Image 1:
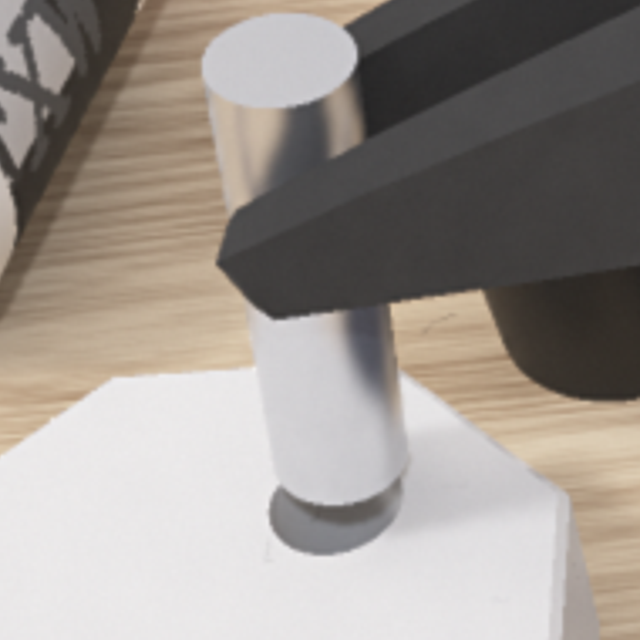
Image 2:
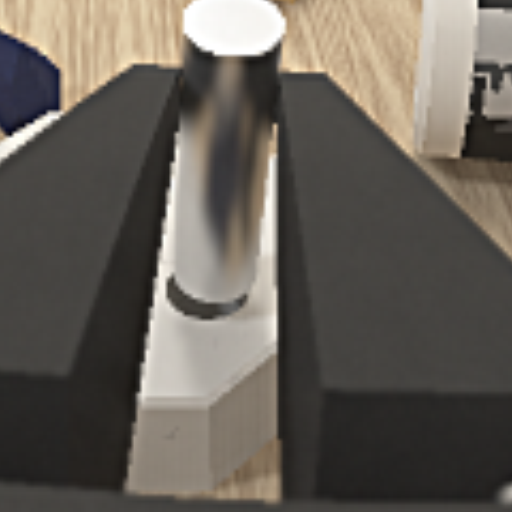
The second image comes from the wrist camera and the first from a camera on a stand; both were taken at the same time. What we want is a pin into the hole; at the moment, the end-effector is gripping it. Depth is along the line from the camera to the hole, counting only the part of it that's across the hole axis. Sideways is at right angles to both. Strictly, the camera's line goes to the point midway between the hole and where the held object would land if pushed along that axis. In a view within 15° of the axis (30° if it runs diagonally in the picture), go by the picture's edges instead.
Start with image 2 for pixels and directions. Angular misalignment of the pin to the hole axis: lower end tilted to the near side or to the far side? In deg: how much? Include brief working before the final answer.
If it were straight, the pin would be seen about 44° from end-on
It's seen about 39° from end-on
Its upper end leans 44 - 39 = 5° to the near side, so its lower end points to the far side
Answer: 5° to the far side
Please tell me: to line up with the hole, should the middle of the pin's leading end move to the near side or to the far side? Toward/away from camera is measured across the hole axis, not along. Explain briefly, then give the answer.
Image 2: lower end at [214, 269], hole at [207, 288]
Image 1: lower end at [341, 455], hole at [336, 502]
Let g be the gap along the axis, d the offset away from image 2's camera, and s the offset to the right in image 2
s ≈ 1.1 mm
In image 2 it looks 2.9 mm out along the axis: 0.69 g + 0.72 d = 2.9
In image 1 it looks 1.9 mm across the axis (right is positive): -0.94 d + 0.35 s = 1.9
Solving: g = 5.9 mm, d = -1.6 mm
Answer: far side
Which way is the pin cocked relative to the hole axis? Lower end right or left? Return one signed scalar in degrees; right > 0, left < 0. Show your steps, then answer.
Lower end at [214, 269]
30 mm back along its center line: [225, 132]
If it were straight, that would be at [213, 119]
The difference has a component of 11.9 px right
At about 7.19 px/mm, that's 11.9 / 7.19 = 1.7 mm
Its upper end leans asin(1.7 / 30) = 3° that way, so its lower end points left
Answer: -3
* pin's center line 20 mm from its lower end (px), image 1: [318, 309]
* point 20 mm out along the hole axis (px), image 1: [292, 369]
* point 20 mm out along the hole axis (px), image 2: [206, 195]
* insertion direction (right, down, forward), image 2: [-0.01, 0.84, 0.53]
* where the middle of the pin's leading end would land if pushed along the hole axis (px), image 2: [215, 295]
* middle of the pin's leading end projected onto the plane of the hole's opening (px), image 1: [352, 492]
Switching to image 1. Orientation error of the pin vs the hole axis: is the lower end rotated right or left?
left
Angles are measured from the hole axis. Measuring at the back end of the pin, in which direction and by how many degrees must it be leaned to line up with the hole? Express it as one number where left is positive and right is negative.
+6°
